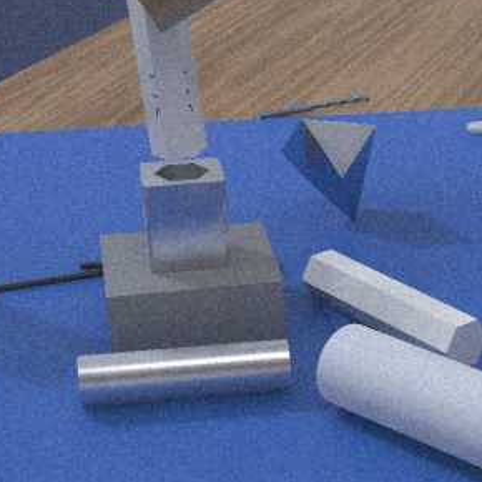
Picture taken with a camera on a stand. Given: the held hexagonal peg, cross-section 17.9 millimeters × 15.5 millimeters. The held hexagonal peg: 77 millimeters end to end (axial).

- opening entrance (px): (181, 171)
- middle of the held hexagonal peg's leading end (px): (179, 151)
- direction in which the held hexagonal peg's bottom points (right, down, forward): [0.06, 0.89, 0.45]
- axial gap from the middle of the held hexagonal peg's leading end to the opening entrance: 7.5 mm
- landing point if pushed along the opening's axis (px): (181, 172)
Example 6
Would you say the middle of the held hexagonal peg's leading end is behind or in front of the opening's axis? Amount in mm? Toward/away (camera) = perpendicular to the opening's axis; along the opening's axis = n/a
1.1 mm in front
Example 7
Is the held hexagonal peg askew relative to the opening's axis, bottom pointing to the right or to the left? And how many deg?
4° right
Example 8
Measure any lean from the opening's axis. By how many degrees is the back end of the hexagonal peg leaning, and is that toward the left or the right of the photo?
4°, toward the left.
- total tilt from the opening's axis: 4°
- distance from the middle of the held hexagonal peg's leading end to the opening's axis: 1.1 mm
